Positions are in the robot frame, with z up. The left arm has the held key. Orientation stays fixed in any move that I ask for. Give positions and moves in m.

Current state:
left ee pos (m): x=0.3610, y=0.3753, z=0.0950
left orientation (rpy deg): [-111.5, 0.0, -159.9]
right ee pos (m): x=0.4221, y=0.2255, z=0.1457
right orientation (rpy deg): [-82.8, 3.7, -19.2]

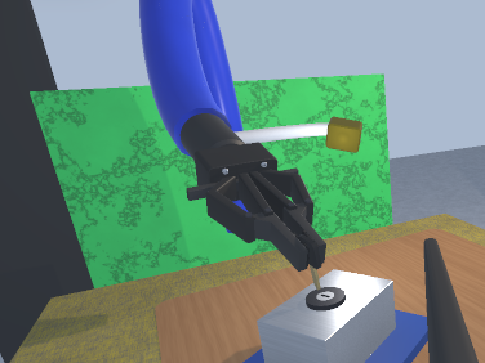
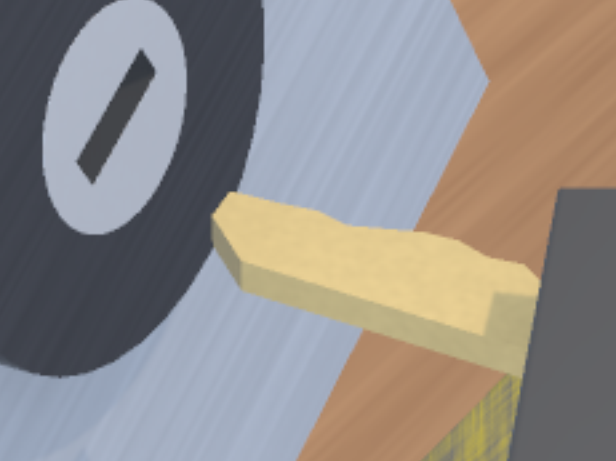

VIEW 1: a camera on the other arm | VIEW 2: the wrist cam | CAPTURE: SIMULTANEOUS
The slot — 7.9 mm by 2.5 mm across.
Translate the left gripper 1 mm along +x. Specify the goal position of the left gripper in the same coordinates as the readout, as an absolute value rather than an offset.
x=0.3620, y=0.3753, z=0.0950
